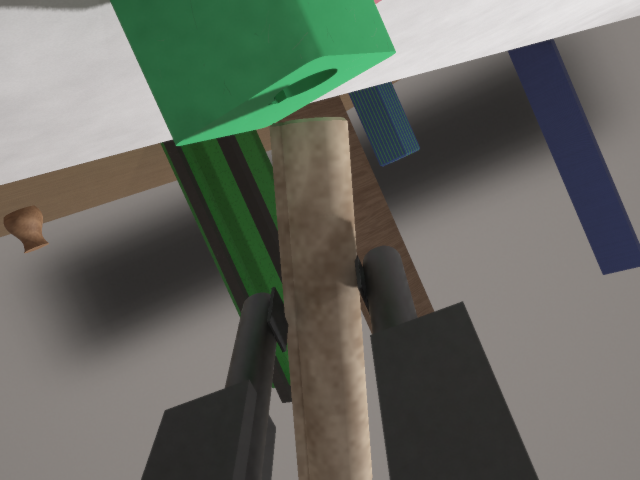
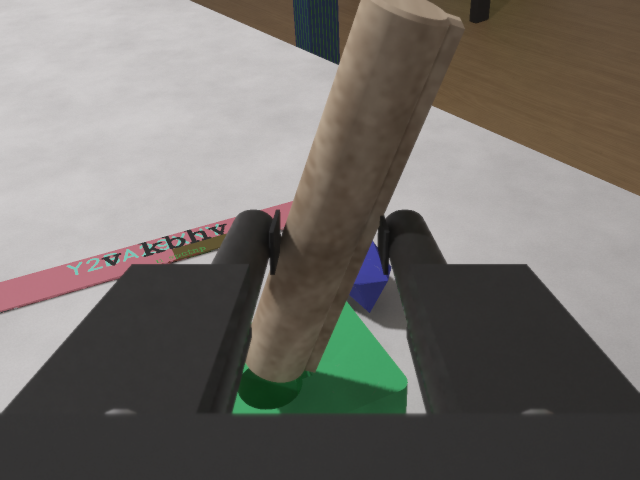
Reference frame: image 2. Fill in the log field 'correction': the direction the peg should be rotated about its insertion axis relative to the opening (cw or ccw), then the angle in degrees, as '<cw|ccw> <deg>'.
ccw 26
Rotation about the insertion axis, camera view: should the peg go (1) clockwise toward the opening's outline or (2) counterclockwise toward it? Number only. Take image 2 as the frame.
2
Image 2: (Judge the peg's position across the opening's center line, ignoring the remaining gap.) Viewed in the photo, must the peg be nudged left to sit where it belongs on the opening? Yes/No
Yes
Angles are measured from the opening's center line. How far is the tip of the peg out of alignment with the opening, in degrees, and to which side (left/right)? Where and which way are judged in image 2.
20 degrees, left
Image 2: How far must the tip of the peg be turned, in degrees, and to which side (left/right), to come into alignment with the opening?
20 degrees, right
